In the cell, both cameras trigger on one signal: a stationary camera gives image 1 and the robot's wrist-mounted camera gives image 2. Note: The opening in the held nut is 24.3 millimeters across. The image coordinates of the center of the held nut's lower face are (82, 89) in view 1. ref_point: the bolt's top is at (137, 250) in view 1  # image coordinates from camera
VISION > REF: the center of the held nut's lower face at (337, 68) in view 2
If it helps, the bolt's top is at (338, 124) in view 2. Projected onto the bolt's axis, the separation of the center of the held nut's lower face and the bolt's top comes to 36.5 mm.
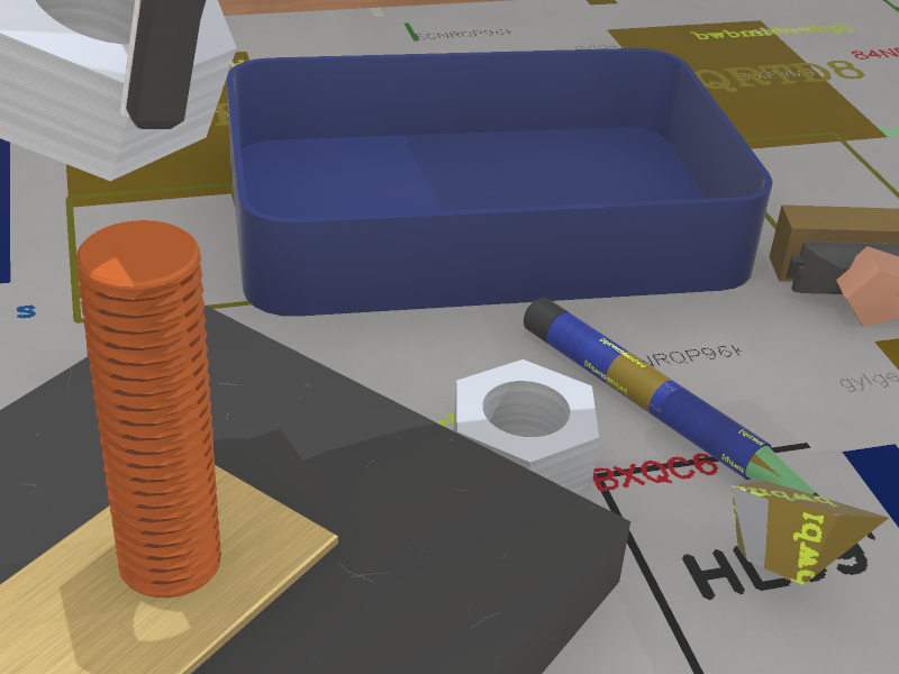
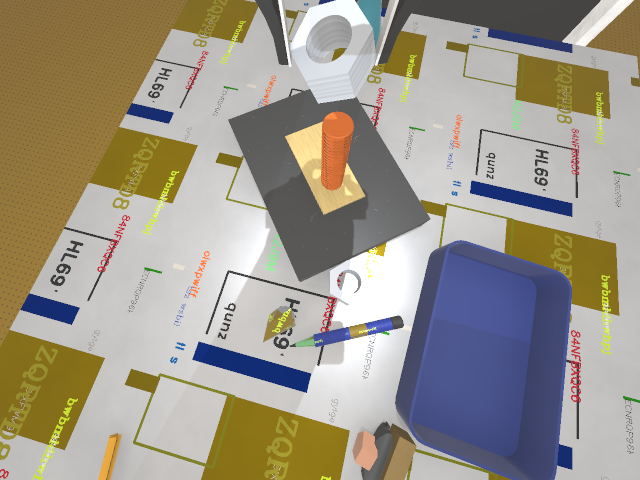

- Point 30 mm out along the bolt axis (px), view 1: (123, 108)
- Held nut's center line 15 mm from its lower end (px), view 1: (99, 20)
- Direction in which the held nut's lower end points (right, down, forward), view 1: [-0.38, 0.62, 0.69]
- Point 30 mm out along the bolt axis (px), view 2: (342, 88)
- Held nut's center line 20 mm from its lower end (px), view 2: (328, 40)
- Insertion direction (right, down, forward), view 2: [0.00, 0.24, 0.97]
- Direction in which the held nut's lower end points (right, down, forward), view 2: [0.31, 0.03, 0.95]
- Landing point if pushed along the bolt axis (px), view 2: (334, 115)
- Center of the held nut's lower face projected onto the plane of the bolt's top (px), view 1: (104, 266)
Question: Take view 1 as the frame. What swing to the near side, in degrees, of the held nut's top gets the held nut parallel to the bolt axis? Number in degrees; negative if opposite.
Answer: -15
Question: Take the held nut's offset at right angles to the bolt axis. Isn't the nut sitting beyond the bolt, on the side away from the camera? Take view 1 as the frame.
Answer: No
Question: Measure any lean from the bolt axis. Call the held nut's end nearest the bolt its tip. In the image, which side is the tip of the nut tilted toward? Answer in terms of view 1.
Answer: Left
